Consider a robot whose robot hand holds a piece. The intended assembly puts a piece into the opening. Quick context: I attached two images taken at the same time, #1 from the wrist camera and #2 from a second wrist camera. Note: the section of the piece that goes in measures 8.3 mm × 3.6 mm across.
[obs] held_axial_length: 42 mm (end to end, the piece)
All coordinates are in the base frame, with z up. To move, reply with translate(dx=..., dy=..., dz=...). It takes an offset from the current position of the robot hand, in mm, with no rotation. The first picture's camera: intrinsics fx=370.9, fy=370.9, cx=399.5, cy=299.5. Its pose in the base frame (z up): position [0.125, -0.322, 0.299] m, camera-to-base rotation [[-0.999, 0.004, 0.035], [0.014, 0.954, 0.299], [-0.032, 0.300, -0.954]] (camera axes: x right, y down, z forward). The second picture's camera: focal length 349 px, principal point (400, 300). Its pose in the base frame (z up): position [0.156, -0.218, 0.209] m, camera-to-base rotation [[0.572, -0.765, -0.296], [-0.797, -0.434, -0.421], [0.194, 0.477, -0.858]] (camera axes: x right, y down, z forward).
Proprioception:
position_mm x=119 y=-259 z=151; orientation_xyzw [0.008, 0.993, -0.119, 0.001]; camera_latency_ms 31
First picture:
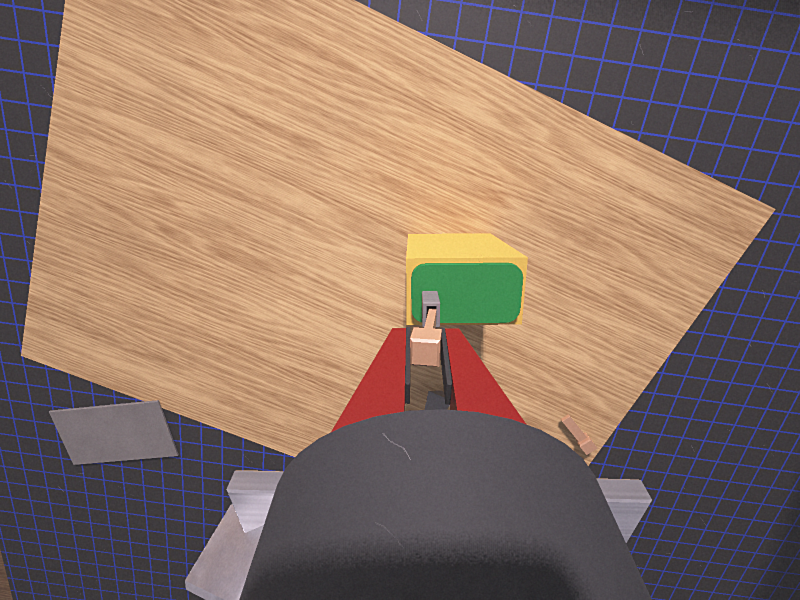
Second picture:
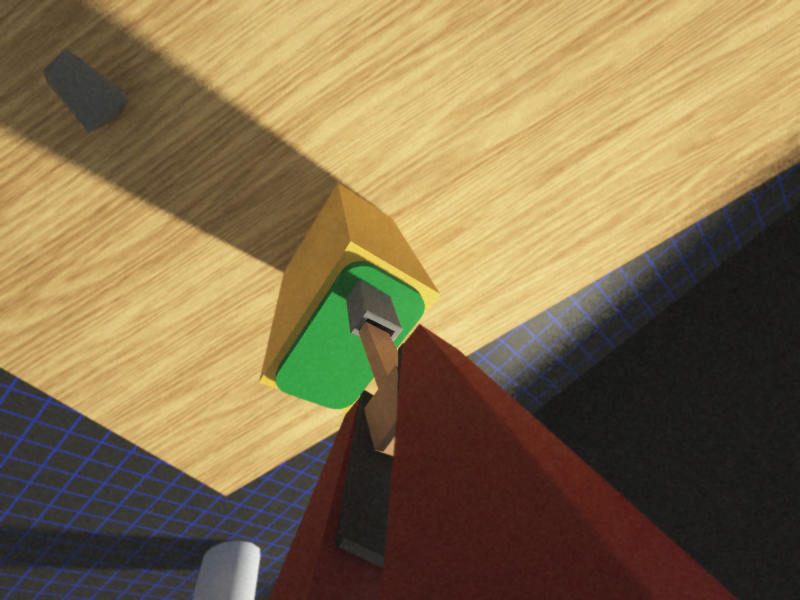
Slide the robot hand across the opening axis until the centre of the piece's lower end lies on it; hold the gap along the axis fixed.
translate(dx=1, dy=-1, dz=0)

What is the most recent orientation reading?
[0.008, 0.993, -0.119, 0.001]
